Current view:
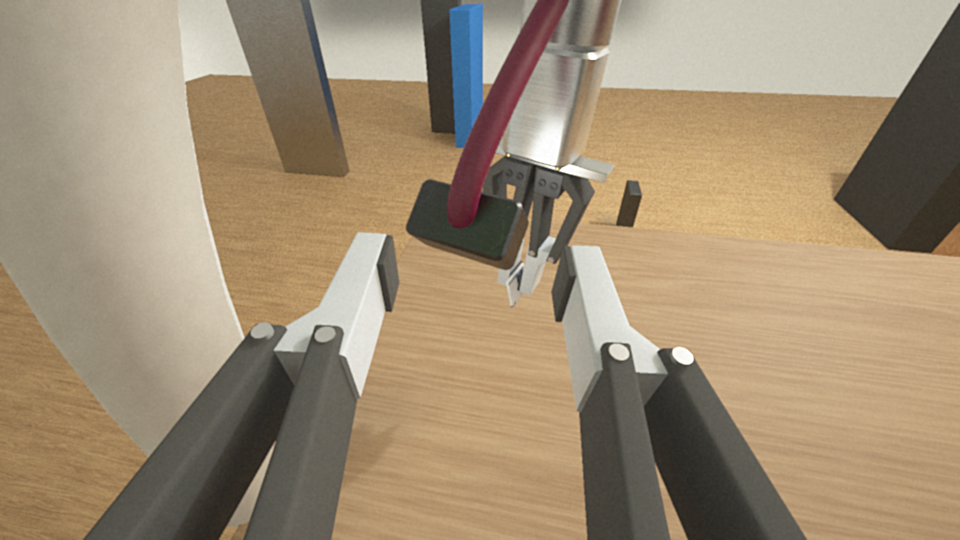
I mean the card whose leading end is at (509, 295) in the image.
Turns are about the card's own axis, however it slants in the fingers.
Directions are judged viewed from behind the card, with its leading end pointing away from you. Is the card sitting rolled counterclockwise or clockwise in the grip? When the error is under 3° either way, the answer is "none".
clockwise

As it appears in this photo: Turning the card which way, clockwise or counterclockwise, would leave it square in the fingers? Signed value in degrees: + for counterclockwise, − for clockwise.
-19

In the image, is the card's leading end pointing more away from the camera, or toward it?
toward

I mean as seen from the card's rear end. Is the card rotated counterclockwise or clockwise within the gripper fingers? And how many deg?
clockwise, 19°

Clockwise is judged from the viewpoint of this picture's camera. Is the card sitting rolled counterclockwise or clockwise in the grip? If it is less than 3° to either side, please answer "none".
counterclockwise
